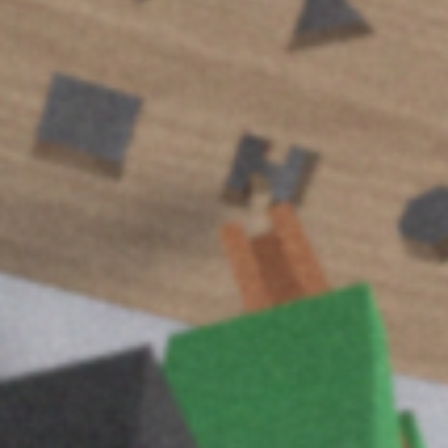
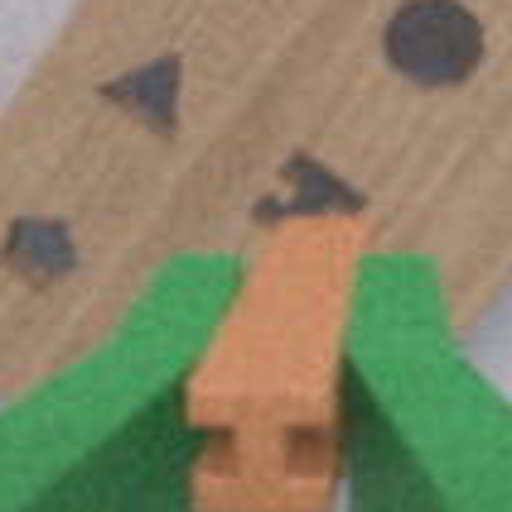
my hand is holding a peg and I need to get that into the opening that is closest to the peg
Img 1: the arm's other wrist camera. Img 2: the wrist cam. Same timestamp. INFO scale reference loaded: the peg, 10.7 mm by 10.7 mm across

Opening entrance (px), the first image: (268, 179)
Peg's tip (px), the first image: (264, 244)
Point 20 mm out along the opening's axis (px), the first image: (279, 242)
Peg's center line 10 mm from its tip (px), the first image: (278, 278)
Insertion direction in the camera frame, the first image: [-0.12, -0.27, 0.96]
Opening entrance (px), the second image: (307, 210)
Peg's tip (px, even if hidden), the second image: (329, 257)
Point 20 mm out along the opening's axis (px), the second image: (289, 256)
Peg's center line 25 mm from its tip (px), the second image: (312, 304)
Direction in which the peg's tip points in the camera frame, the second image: [-0.01, -0.12, 0.99]
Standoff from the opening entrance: 11.8 mm
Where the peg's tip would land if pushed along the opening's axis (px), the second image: (337, 230)
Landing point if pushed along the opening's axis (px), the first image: (258, 207)

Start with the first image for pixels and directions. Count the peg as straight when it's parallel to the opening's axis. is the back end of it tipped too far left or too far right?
right

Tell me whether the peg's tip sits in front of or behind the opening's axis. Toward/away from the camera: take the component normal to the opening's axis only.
Behind

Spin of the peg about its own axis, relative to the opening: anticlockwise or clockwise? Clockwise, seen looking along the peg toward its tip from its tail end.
Anticlockwise

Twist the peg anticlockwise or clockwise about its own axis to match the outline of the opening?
Clockwise

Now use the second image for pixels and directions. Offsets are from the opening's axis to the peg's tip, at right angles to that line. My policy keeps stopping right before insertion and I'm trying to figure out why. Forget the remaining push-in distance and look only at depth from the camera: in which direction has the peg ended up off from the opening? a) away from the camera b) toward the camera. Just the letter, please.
a

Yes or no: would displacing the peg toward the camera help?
Yes
